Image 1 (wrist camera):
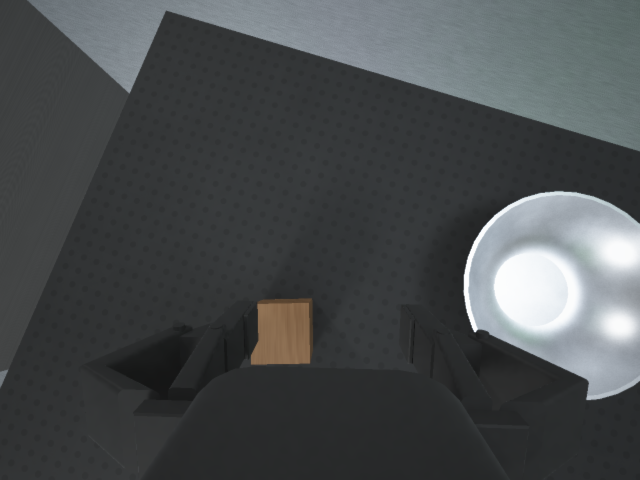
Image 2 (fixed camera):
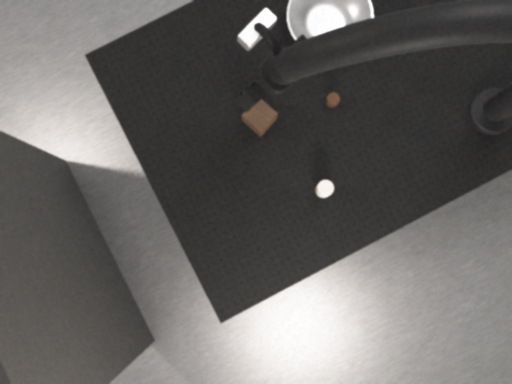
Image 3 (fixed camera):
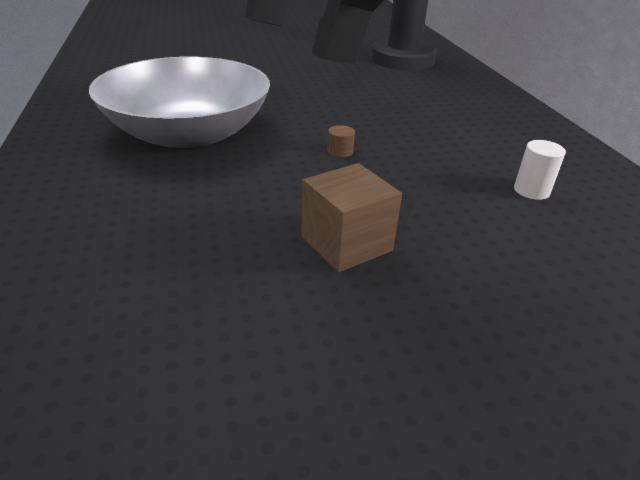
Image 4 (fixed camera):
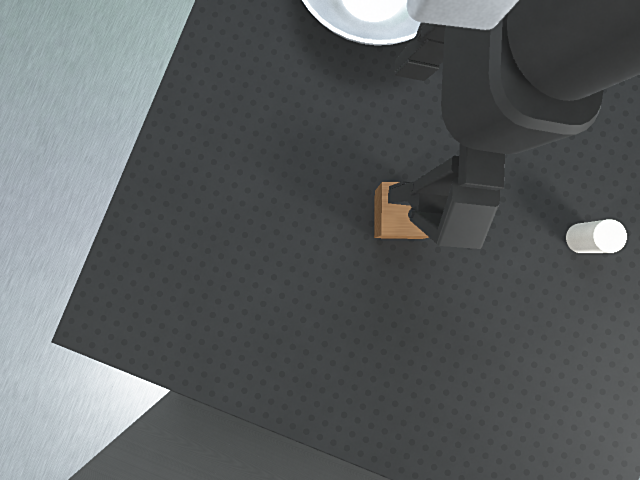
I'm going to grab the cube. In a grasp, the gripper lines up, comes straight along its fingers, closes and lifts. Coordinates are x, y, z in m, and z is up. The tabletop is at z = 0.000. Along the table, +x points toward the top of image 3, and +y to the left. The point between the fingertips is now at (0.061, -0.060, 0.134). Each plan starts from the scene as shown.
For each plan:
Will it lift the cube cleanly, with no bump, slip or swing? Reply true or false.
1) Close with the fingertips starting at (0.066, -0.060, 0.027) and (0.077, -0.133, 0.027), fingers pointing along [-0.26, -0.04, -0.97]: false
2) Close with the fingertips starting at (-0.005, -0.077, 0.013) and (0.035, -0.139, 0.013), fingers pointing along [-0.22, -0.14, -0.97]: true
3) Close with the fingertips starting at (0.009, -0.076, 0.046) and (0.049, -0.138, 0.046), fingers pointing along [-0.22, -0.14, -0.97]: true
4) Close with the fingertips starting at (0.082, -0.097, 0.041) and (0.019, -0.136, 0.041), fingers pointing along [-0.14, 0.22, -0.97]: true
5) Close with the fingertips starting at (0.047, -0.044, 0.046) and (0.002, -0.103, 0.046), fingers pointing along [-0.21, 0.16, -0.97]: false
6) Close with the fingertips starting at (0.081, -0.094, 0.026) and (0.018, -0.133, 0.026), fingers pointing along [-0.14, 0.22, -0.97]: true
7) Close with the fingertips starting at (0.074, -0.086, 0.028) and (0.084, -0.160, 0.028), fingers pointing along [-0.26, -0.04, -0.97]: false
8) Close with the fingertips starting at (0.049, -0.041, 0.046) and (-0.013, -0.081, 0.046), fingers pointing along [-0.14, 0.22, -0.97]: false
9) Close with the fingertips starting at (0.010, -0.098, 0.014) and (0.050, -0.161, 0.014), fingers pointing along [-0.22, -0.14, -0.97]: false
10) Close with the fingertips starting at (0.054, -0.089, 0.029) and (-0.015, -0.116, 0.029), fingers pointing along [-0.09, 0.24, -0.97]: false
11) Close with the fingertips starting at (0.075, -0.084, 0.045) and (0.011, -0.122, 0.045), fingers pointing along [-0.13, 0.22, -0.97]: true
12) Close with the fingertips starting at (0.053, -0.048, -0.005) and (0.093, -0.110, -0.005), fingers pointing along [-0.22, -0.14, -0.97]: false
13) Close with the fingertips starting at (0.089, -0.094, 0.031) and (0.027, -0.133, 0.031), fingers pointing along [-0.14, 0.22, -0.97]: true
